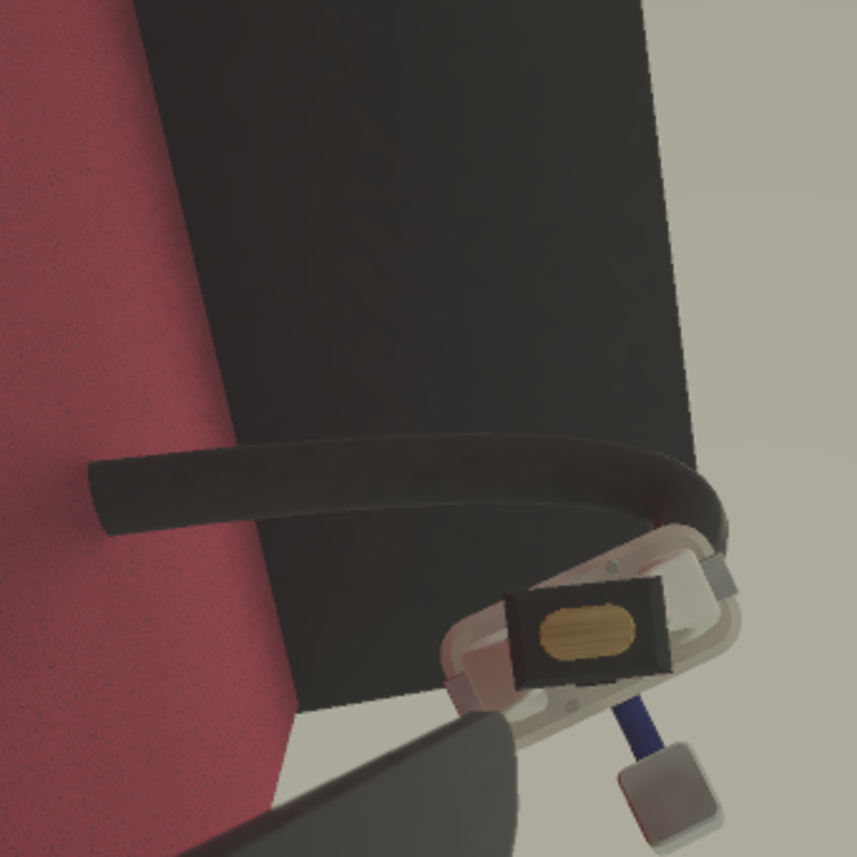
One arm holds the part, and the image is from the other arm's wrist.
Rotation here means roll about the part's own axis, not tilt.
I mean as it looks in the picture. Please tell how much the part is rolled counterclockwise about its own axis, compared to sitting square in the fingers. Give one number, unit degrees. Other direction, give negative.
-19
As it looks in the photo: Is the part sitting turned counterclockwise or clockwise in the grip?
clockwise
